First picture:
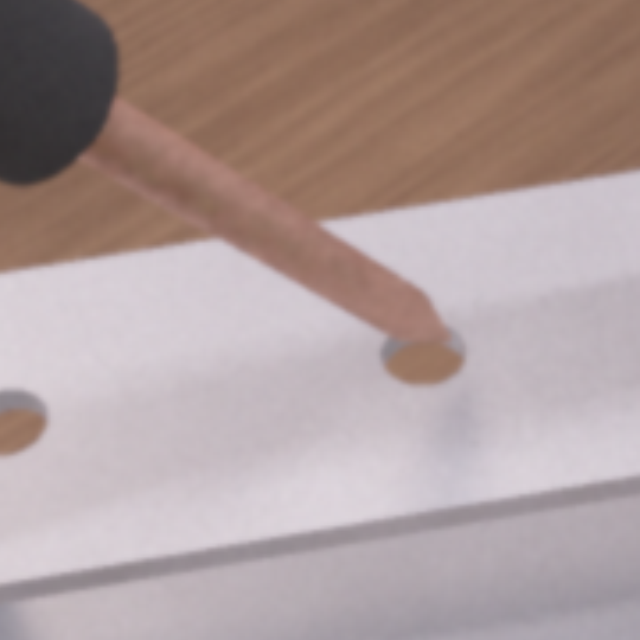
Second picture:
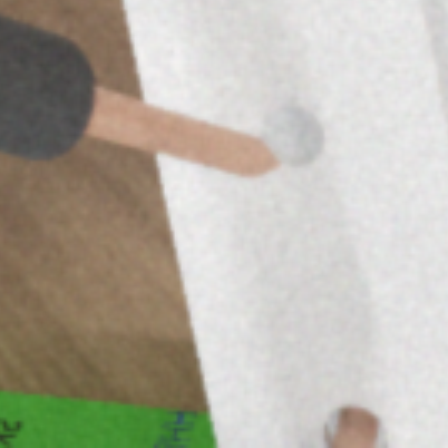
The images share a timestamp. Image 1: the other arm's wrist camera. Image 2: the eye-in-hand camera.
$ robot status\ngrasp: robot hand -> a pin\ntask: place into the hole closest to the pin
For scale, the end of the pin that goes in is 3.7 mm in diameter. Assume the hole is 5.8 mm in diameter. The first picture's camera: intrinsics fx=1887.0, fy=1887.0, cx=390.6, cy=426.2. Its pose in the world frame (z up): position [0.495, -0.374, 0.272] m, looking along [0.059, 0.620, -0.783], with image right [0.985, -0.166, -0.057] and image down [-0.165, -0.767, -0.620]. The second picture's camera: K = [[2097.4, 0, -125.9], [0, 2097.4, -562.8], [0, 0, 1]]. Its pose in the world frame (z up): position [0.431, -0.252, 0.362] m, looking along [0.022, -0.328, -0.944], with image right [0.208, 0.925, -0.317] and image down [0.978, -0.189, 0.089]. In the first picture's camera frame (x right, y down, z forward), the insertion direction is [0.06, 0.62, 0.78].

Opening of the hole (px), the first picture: (423, 353)
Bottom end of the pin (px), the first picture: (448, 339)
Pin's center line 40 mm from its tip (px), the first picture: (50, 99)
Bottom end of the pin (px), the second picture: (278, 165)
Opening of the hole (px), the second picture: (292, 135)
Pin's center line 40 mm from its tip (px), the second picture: (46, 97)
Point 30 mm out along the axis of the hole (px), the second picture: (243, 291)
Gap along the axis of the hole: 2.6 mm
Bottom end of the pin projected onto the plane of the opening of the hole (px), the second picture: (281, 153)
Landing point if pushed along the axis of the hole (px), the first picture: (449, 364)
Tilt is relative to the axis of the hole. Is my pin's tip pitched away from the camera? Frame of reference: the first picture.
Yes.
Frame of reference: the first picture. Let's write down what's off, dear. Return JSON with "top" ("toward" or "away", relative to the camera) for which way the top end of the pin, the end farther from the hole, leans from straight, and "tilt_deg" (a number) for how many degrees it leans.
{"top": "toward", "tilt_deg": 20}
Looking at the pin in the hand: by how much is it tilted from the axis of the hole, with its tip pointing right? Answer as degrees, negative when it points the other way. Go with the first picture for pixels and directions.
28
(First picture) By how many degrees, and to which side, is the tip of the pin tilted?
28° to the right
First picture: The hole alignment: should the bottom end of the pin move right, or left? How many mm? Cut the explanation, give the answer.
Left, 1.7 mm
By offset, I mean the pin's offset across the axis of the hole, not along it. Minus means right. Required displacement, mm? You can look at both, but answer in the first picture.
1.7 mm
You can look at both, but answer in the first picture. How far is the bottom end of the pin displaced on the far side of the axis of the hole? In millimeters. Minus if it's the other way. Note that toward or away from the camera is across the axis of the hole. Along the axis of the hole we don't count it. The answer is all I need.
-1.1
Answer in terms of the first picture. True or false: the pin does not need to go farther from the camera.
False
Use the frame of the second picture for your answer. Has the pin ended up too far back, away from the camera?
Yes
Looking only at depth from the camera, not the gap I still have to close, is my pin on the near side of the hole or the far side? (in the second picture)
It's on the far side.
